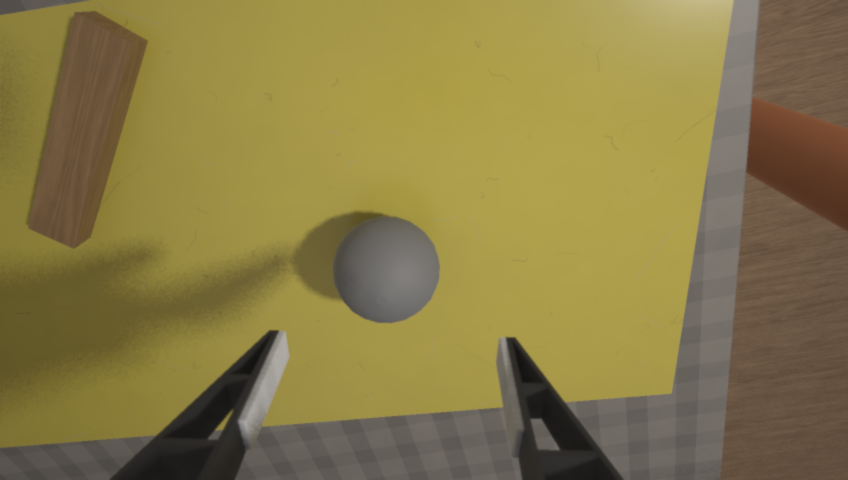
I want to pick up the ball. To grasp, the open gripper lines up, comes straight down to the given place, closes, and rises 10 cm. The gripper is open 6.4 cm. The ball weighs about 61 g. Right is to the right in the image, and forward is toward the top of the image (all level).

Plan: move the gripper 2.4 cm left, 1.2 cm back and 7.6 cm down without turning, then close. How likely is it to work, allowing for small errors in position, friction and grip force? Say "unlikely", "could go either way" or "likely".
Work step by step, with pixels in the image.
Open fingertips: (285, 253) and (423, 257)
Their height above the table: 5.9 cm
Way in: clear.
Between the pads: nothing. They close 1.0 cm short of it.
Answer: unlikely
